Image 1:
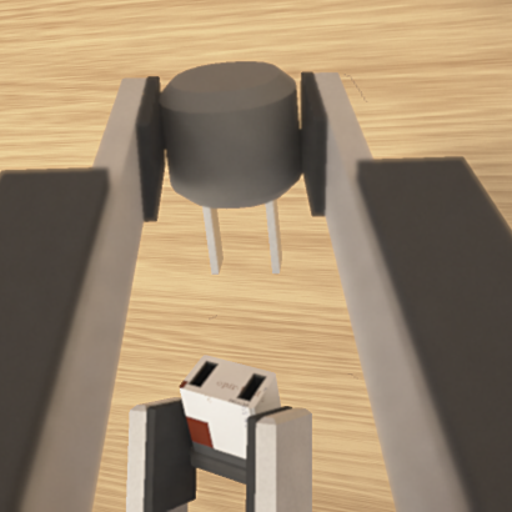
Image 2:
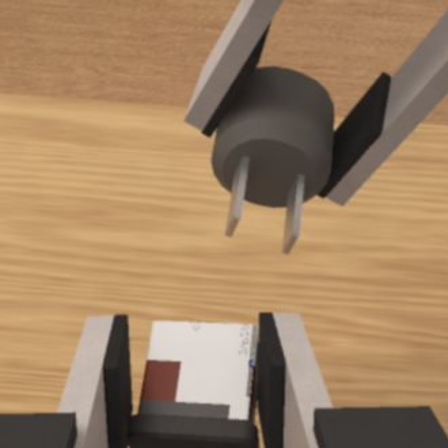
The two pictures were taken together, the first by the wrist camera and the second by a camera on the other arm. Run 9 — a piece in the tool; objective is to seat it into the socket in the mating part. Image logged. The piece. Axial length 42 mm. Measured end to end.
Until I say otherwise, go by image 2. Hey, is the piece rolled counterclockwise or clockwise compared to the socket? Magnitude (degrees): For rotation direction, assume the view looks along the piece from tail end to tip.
21 degrees counterclockwise

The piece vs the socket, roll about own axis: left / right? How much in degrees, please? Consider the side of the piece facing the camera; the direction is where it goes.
21 degrees right

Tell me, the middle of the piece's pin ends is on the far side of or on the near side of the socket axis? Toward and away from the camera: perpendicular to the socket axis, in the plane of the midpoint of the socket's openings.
Far side

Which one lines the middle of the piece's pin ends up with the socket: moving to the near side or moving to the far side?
Near side

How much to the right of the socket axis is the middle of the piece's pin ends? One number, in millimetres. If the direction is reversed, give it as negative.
8

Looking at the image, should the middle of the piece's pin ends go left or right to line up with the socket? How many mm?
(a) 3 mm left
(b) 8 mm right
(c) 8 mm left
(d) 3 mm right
c

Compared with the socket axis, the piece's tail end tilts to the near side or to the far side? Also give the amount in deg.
4 degrees to the far side

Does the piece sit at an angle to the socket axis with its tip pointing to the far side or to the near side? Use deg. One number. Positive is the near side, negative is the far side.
4

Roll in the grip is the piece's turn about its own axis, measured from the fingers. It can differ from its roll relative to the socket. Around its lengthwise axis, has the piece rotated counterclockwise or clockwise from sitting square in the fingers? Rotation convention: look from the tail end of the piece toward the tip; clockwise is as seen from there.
Clockwise

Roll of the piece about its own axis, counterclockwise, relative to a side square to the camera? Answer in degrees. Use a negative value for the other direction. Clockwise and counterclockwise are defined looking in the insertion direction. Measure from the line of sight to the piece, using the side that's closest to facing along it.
14

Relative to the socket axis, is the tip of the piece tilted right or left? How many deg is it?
1 degree left

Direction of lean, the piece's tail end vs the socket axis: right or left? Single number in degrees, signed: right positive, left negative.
1
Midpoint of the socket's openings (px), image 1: (227, 380)
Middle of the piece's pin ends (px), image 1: (247, 267)
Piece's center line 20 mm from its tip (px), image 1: (237, 180)
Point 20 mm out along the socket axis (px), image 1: (212, 309)
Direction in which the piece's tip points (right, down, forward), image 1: [0.10, 0.92, 0.38]
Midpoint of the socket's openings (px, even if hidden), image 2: (207, 340)
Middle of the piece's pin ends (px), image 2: (261, 236)
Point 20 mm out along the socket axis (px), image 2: (219, 255)
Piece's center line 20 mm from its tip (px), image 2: (269, 170)
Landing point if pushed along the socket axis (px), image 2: (249, 355)
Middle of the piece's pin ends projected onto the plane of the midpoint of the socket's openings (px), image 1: (266, 373)

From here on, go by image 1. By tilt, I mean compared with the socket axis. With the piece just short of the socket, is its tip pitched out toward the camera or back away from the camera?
Out toward the camera

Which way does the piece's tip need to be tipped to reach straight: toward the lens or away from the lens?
Away from the lens, by 3°.

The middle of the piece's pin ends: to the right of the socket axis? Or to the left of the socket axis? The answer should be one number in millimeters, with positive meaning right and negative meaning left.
9
